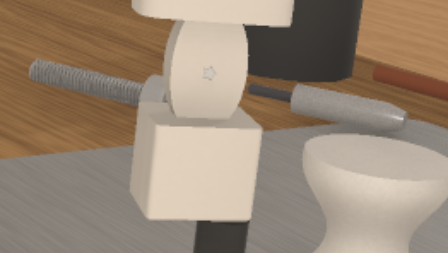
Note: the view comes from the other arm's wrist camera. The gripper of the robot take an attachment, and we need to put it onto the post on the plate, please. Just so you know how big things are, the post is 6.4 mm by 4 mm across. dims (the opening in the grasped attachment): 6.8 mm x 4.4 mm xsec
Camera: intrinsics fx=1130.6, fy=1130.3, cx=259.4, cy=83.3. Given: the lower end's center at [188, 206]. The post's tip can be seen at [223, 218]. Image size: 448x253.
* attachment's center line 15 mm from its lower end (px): [203, 86]
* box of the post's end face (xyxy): [197, 210, 249, 225]
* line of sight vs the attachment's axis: 70.9°
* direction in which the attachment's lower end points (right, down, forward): [-0.13, 0.97, 0.22]
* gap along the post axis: 0.8 mm
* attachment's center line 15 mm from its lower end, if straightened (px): [203, 86]
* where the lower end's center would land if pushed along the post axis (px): [188, 212]
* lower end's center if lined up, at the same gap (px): [224, 211]

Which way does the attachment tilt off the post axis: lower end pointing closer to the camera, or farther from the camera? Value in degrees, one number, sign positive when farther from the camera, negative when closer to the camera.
0.0

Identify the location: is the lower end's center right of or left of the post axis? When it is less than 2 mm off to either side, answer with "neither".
left

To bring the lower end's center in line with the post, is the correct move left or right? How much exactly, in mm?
4.3 mm right

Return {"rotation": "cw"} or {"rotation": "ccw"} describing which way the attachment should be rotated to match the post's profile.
{"rotation": "cw"}

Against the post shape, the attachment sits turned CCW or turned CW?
CCW

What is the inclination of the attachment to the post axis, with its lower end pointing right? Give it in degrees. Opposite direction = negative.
0.0
